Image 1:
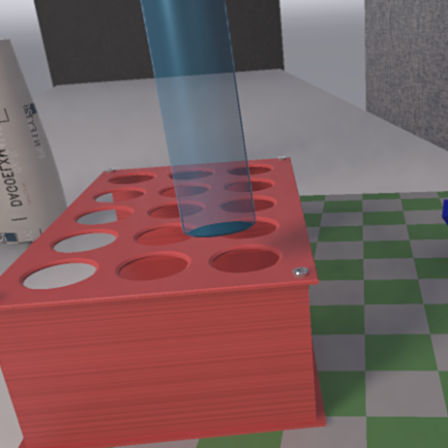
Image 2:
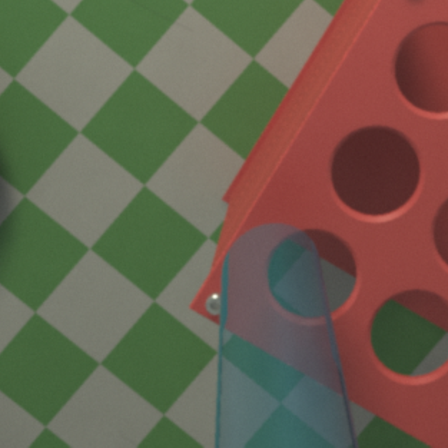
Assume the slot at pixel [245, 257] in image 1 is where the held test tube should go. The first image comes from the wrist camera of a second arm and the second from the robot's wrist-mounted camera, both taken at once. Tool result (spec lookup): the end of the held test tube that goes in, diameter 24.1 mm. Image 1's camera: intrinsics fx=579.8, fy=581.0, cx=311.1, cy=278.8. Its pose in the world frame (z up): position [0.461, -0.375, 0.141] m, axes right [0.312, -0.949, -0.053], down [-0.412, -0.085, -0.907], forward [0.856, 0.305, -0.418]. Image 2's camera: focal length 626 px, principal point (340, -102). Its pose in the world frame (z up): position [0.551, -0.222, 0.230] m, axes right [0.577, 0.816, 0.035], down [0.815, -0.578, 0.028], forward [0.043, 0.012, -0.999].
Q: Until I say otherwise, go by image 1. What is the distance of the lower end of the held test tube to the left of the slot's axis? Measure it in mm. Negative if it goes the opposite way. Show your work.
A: Leading end at (220, 229), slot at (245, 257)
Gap along the axis ≈ 17.1 mm
Pushed straight in, it lands at (226, 276)
Its miss has a component of 21.4 px to the left
Scale that way ≈ 2.84 px/mm
Offset = 21.4 / 2.84 = 7.5 mm
Final answer: 7.5

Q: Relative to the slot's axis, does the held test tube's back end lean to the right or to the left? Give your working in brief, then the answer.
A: Leading end at (220, 229)
50 mm back along its center line: (194, 68)
If it were straight, that would be at (200, 68)
The difference has a component of 6.4 px to the left
At about 3.39 px/mm, that's 6.4 / 3.39 = 1.9 mm
Its back end leans asin(1.9 / 50) = 2° that way, so its leading end points to the right
Final answer: left

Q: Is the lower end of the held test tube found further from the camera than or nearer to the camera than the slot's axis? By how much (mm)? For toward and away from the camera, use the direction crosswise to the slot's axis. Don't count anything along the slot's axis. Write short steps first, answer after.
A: Image 1: leading end at (220, 229), slot at (245, 257)
Image 2: leading end at (271, 268), slot at (312, 277)
Let g be the gap along the axis, d the offset away from image 1's camera, and s the offset to the right in image 1
s ≈ -7.5 mm
In image 1 it looks 10.2 mm out along the axis: 0.93 g + 0.38 d + 0.01 s = 10.2
In image 2 it looks -10.1 mm across the axis (right is positive): 0.9 d - 0.44 s = -10.1
Solving: g = 17.1 mm, d = -14.9 mm
Final answer: 14.9 mm nearer

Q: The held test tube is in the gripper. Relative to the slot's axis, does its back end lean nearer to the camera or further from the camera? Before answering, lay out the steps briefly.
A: If it were straight, the held test tube would be seen about 71° from end-on
It's seen about 78° from end-on
Its back end leans 78 - 71 = 7° further from the camera, so its leading end points nearer to the camera
Final answer: further

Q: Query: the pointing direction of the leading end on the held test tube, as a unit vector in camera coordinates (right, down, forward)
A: [0.11, 0.95, 0.31]

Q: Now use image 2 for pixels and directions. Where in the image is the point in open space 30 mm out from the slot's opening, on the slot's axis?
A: (310, 360)

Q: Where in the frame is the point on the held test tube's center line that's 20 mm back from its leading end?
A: (276, 327)

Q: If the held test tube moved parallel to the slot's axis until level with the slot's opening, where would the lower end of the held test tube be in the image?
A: (275, 229)

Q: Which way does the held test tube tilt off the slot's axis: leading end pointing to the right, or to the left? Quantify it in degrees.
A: 7° left
